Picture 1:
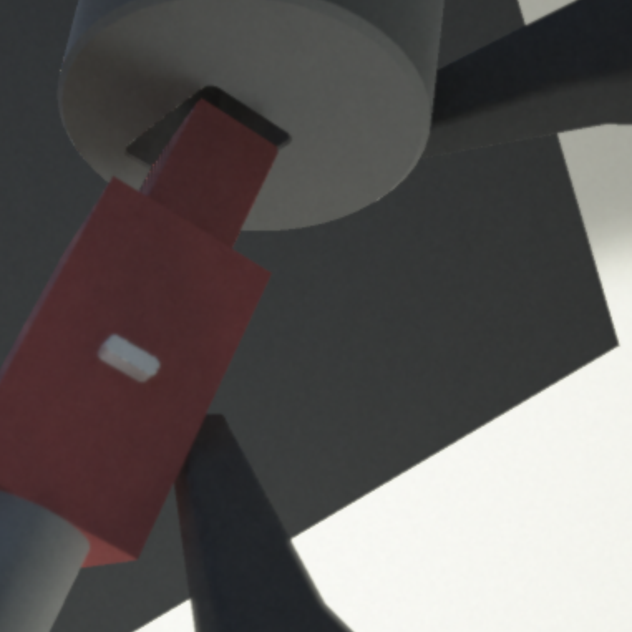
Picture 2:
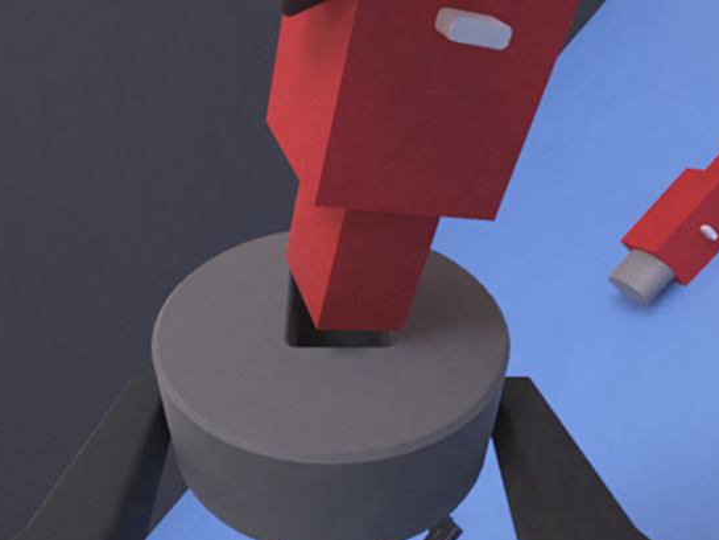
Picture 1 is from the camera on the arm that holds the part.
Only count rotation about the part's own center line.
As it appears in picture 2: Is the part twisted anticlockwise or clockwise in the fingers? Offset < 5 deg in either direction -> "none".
clockwise
